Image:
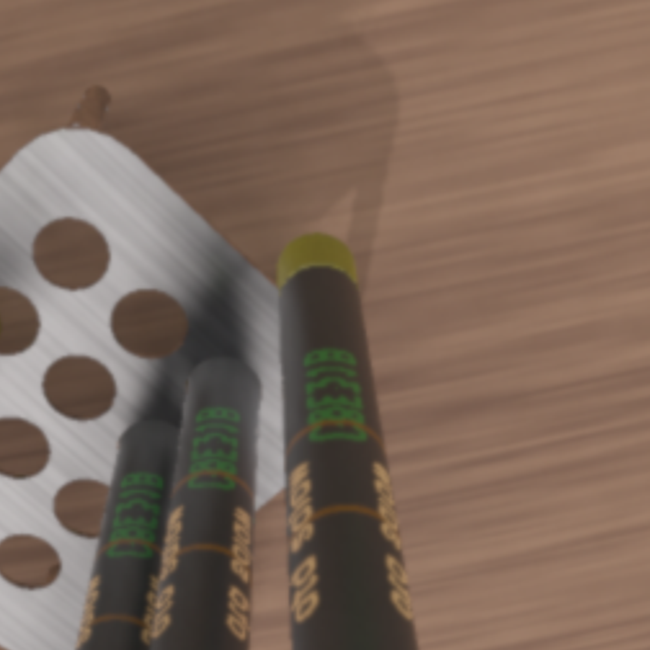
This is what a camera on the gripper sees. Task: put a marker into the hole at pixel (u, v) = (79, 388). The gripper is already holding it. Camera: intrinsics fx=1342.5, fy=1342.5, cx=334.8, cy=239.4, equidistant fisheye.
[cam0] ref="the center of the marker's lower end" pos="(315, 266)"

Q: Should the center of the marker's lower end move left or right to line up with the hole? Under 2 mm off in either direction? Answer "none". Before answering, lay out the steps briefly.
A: Leading end at (315, 266), hole at (79, 388)
Gap along the axis ≈ 1.3 mm
Pushed straight in, it lands at (315, 263)
Its miss has a component of 215.2 px right
Scale that way ≈ 5.91 px/mm
Offset = 215.2 / 5.91 = 36.4 mm
Answer: left

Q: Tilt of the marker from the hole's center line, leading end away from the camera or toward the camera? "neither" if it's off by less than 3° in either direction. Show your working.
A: If it were straight, the marker would be seen about 23° from end-on
It's seen about 23° from end-on
Its back end leans 23 - 23 = 0°
Answer: neither

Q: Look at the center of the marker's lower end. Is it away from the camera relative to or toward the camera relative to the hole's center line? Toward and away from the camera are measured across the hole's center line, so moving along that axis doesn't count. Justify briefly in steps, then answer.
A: Leading end at (315, 266), hole at (79, 388)
Gap along the axis ≈ 1.3 mm
Pushed straight in, it lands at (315, 263)
Its miss has a component of 160.7 px toward the camera
Scale that way ≈ 5.3 px/mm
Offset = 160.7 / 5.3 = 30.3 mm
Answer: toward
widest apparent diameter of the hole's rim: 76 px
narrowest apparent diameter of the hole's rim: 66 px
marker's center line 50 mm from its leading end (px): (331, 417)
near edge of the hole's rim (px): (83, 354)
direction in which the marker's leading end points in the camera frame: [-0.05, -0.38, 0.92]
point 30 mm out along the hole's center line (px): (52, 480)
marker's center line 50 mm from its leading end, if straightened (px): (321, 418)
